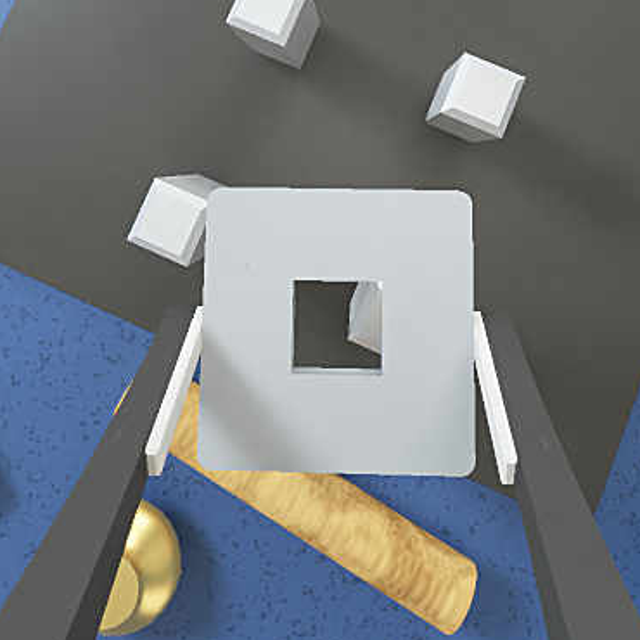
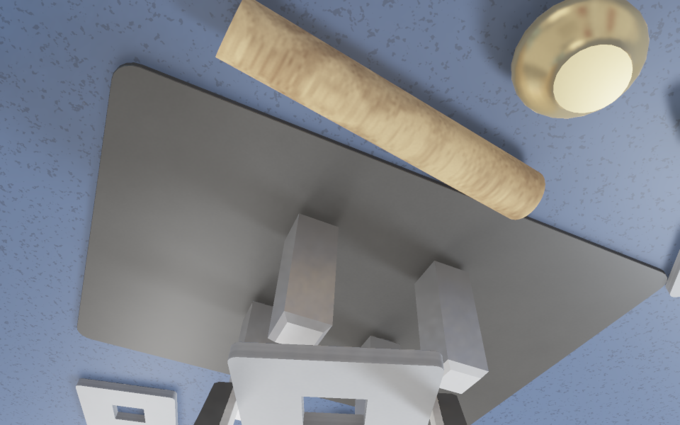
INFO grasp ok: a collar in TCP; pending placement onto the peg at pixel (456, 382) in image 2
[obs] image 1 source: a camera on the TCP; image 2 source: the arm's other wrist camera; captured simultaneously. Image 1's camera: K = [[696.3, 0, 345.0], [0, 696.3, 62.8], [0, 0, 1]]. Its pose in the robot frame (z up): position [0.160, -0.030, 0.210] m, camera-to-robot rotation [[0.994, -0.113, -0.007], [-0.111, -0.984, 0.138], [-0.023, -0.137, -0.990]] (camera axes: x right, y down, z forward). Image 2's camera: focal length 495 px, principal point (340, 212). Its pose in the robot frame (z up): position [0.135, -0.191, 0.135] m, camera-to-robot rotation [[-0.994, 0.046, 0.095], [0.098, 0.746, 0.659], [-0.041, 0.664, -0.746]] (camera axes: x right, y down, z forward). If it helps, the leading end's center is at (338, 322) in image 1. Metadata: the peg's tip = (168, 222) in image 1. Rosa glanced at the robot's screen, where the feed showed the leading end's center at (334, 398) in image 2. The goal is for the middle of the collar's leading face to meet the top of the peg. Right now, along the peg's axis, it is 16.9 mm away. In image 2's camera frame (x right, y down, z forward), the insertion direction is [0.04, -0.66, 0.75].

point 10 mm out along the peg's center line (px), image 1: (155, 227)
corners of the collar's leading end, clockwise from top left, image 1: (212, 186), (468, 190), (471, 466), (201, 459)
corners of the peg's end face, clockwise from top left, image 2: (432, 385), (450, 369), (480, 378), (461, 394)
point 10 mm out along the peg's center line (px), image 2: (460, 411)
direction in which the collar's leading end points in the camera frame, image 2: [0.04, -0.67, 0.75]
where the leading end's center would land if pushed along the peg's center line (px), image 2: (337, 346)
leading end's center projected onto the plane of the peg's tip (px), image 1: (340, 304)
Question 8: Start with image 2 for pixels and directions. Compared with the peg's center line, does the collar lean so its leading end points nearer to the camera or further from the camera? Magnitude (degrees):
0°
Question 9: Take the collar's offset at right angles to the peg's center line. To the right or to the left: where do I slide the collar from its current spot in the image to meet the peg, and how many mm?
To the right, 36.8 mm
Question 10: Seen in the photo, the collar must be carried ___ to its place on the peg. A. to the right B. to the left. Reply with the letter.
A
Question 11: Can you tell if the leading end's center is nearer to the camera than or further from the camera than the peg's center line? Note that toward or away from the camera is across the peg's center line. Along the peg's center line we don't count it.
nearer
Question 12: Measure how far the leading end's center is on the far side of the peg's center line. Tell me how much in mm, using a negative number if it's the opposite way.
-22.4
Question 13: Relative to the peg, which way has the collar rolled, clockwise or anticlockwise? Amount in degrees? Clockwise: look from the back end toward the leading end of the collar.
22° anticlockwise
